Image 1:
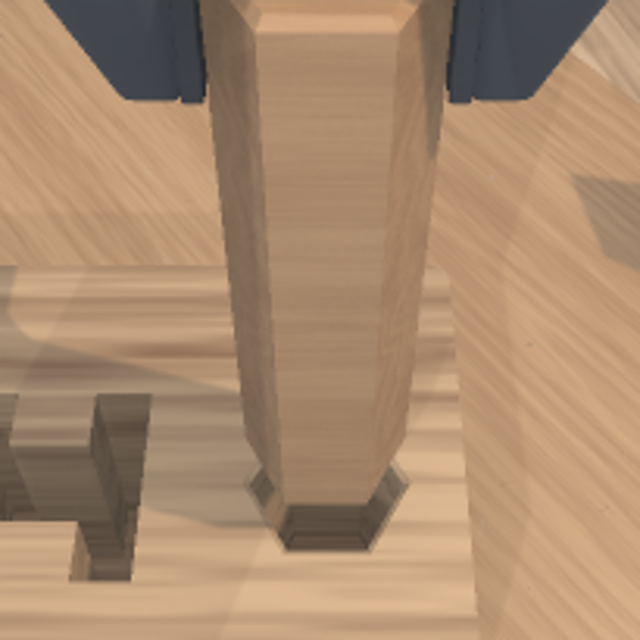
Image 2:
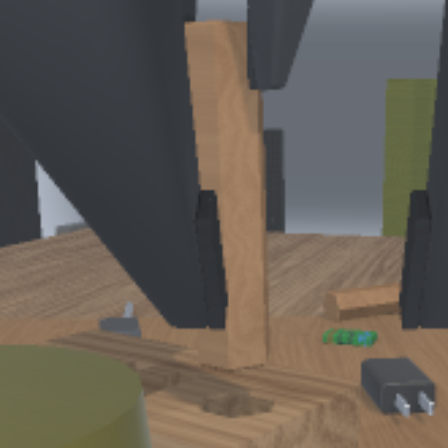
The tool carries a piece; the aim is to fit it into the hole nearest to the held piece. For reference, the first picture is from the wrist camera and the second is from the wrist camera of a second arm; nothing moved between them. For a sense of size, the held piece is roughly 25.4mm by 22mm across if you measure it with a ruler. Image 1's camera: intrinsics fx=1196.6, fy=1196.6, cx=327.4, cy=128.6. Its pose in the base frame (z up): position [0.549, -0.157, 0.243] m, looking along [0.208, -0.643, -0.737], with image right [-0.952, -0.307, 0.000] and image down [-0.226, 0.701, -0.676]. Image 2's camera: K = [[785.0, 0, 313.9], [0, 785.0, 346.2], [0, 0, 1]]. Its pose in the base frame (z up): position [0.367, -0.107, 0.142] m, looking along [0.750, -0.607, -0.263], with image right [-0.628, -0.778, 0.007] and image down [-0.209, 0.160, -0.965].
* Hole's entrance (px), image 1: (326, 482)
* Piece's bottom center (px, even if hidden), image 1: (325, 440)
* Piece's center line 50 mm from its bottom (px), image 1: (325, 265)
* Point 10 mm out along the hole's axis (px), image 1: (326, 454)
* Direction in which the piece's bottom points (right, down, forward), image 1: [0.00, 0.65, 0.76]
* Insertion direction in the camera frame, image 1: [0.00, 0.68, 0.74]
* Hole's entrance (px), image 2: (237, 403)
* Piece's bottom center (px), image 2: (235, 360)
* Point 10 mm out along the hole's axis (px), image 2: (236, 375)
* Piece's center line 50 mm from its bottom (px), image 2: (228, 209)
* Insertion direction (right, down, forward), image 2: [-0.01, 0.96, 0.26]
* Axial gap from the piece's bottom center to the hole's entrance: 15.2 mm
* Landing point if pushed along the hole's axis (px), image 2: (236, 403)
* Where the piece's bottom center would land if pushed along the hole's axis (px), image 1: (325, 484)
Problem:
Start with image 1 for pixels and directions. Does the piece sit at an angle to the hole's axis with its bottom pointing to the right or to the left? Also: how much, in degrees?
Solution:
0°
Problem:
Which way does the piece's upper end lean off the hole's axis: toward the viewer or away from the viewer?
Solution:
Toward
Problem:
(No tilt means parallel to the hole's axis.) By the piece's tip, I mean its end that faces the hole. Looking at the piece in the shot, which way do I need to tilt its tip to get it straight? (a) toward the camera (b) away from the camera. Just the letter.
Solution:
a
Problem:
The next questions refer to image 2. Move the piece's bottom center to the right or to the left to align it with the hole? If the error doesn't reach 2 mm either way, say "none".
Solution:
none
